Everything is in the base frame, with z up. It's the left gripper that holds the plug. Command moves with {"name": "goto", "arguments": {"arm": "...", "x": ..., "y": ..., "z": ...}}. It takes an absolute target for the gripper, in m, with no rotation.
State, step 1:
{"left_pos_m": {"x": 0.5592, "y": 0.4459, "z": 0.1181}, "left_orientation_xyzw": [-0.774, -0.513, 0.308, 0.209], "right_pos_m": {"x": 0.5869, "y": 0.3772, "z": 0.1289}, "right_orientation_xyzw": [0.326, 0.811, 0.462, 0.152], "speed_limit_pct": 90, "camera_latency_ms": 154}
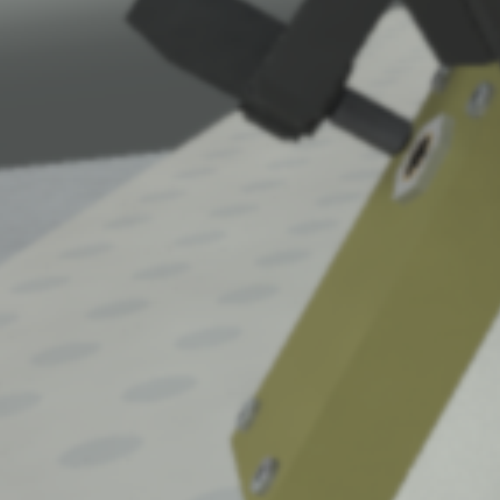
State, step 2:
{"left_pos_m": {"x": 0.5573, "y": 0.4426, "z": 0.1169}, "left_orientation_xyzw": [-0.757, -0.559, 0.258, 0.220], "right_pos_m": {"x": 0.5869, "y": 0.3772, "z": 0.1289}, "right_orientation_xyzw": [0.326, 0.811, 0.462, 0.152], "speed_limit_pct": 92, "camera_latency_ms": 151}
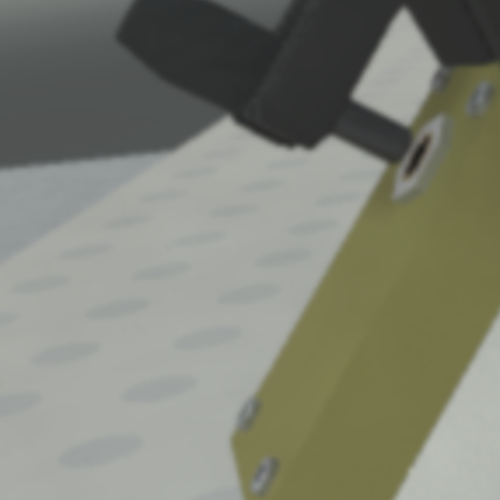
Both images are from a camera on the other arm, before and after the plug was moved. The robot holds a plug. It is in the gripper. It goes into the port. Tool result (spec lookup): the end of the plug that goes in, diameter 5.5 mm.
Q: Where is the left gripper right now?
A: {"x": 0.5573, "y": 0.4426, "z": 0.1169}
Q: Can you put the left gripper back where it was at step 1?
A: {"name": "goto", "arguments": {"arm": "left", "x": 0.5592, "y": 0.4459, "z": 0.1181}}
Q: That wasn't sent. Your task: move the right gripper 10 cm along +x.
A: {"name": "goto", "arguments": {"arm": "right", "x": 0.6869, "y": 0.3772, "z": 0.1289}}
